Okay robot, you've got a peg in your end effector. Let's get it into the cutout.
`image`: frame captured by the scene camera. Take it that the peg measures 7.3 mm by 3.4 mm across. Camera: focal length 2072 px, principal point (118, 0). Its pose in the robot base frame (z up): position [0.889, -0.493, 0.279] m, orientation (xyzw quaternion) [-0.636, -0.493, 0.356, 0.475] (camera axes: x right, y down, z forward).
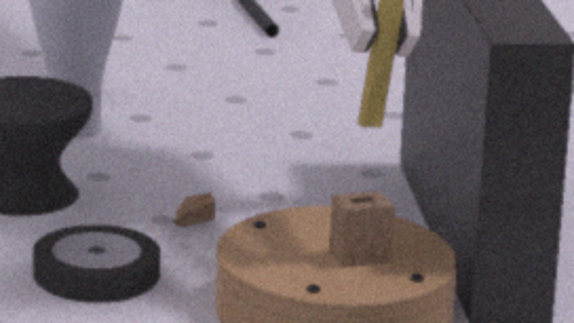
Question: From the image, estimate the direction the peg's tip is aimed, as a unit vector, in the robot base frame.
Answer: [0.07, -0.15, -0.99]
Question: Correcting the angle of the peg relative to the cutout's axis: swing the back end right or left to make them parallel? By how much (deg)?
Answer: 7 degrees left
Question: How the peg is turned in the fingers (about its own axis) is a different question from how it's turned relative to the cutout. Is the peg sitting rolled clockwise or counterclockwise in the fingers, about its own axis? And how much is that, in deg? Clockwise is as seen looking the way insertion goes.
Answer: Hard to tell from this view: probably between 2 degrees clockwise and 40 degrees counterclockwise. A closer look or another angle would help.
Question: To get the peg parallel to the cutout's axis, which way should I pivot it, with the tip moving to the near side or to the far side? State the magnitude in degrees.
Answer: 7 degrees to the far side
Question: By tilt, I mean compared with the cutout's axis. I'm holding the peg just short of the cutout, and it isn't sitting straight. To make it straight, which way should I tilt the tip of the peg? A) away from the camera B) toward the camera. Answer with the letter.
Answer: A
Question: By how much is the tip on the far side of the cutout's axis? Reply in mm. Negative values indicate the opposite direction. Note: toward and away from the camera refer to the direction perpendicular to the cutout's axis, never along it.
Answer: 1.3
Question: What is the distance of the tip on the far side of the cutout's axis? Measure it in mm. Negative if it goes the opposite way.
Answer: 1.3
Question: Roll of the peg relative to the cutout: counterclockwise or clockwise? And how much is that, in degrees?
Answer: Unclear from this view: probably between 5 degrees counterclockwise and 47 degrees counterclockwise. A closer look or another angle would help.
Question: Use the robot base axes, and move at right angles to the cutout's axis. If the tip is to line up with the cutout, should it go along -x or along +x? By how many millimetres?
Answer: 0.9 mm +x
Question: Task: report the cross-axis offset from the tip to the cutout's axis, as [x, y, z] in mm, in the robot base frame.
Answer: [0.9, -1.2, 0.0]
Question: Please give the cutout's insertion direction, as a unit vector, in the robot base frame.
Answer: [0.00, 0.00, -1.00]
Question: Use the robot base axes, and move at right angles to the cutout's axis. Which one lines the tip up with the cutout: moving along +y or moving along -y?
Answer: -y
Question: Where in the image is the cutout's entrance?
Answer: (363, 199)
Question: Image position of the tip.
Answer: (369, 126)
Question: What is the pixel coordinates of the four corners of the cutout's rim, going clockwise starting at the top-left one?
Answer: (349, 198), (372, 196), (377, 201), (353, 203)
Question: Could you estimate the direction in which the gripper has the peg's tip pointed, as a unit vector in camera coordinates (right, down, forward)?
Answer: [-0.14, 0.97, 0.19]
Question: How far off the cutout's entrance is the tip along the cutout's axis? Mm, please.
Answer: 24.4 mm
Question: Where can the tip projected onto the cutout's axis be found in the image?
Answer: (367, 127)
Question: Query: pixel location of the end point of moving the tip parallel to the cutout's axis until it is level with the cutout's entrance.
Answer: (365, 198)
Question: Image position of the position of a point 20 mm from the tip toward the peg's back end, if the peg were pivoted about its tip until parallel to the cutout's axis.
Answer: (372, 65)
